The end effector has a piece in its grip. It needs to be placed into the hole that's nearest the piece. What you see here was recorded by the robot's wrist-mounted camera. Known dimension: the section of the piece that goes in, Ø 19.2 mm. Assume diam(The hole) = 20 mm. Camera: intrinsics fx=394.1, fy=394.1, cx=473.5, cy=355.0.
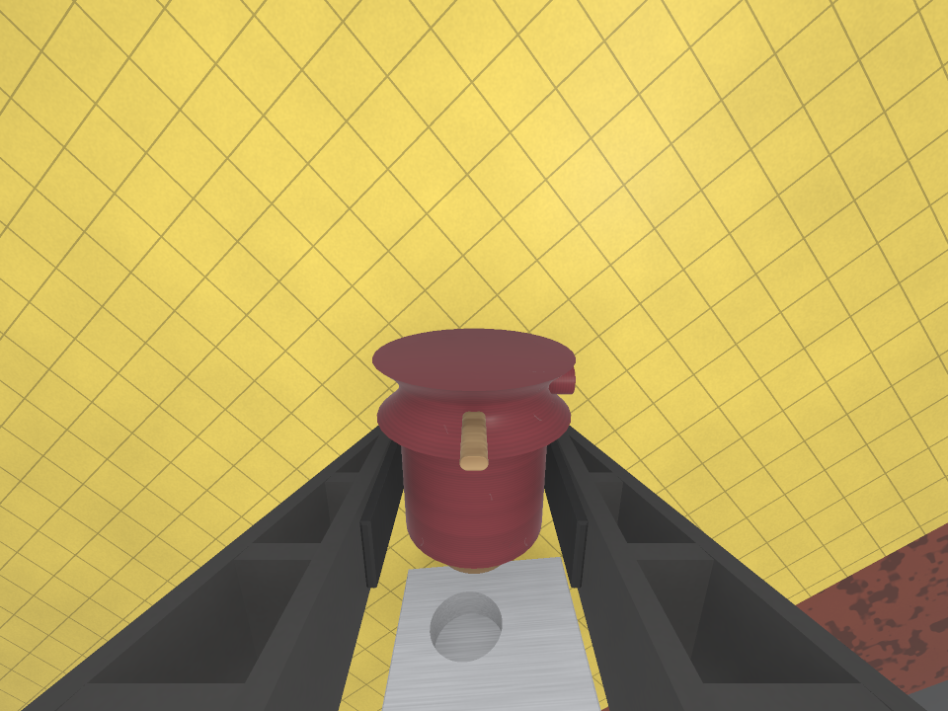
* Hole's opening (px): (466, 623)
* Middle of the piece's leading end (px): (474, 543)
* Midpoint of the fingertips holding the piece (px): (473, 449)
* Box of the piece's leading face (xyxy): [437, 518, 510, 573]
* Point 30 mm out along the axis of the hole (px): (452, 536)
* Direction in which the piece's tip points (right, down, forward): [0.00, 0.95, 0.31]
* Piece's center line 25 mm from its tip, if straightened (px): (462, 457)
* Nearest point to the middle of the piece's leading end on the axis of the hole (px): (453, 542)
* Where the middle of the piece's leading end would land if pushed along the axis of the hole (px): (484, 625)
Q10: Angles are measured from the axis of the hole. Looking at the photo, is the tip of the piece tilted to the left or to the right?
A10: To the left.
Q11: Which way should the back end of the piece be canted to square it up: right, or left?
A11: It should be canted left.
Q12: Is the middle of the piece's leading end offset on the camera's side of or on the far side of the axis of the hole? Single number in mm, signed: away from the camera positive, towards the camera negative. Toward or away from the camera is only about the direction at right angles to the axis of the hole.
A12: -1.5
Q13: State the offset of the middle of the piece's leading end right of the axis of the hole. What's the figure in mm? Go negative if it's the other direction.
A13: 5.0
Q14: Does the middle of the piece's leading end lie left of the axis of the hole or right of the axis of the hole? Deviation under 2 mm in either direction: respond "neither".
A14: Right
